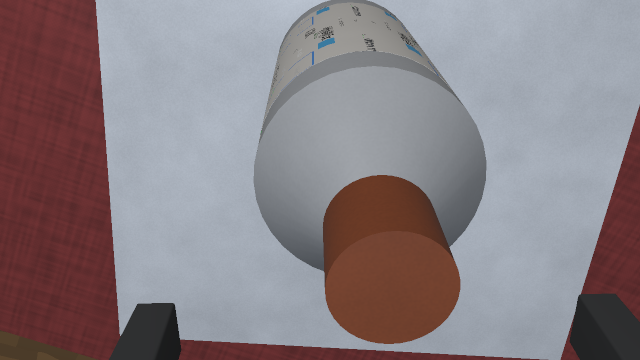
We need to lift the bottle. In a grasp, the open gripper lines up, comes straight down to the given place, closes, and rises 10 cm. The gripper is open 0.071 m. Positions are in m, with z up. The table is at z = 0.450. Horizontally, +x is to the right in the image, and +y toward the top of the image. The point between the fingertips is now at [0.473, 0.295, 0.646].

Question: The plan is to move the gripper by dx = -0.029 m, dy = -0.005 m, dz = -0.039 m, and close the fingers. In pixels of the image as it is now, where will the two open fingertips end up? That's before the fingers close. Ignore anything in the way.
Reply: [92, 243] and [387, 237]

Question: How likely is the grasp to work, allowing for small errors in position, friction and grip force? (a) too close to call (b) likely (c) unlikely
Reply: c

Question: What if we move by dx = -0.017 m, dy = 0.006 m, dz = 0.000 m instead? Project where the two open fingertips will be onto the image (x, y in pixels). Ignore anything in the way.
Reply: [78, 301] and [485, 293]

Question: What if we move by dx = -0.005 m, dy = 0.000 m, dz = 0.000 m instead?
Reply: [150, 327] and [545, 319]
